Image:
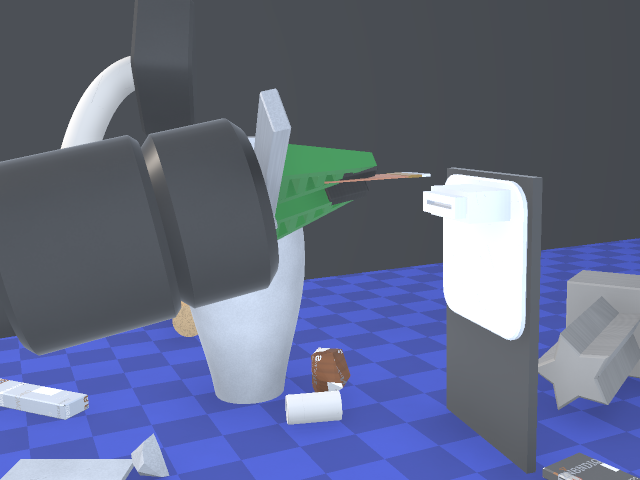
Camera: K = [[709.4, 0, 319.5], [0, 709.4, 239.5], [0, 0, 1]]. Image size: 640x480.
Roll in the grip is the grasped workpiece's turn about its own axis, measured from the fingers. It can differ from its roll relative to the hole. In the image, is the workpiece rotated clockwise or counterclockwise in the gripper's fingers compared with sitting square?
clockwise

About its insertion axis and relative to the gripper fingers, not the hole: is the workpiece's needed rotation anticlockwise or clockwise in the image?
anticlockwise

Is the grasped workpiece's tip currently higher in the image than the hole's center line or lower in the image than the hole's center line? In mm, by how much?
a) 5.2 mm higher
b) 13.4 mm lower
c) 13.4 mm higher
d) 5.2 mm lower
c

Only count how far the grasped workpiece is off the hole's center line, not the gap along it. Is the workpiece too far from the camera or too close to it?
Too far from the camera, by 3.4 mm.

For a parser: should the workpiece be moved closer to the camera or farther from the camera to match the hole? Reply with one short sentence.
It should be moved closer to the camera.

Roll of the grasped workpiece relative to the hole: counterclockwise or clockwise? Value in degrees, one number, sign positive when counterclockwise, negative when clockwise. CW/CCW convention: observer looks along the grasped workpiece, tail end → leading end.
+1
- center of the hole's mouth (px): (438, 204)
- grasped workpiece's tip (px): (418, 174)
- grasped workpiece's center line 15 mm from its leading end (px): (385, 176)
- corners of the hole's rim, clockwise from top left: (426, 200), (451, 205), (451, 209), (426, 203)
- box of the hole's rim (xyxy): [426, 200, 451, 209]
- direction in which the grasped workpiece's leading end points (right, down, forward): [0.95, -0.09, 0.29]
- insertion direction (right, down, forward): [0.96, -0.07, 0.28]
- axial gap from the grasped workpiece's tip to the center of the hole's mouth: 6.8 mm
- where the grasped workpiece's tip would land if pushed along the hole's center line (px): (433, 173)
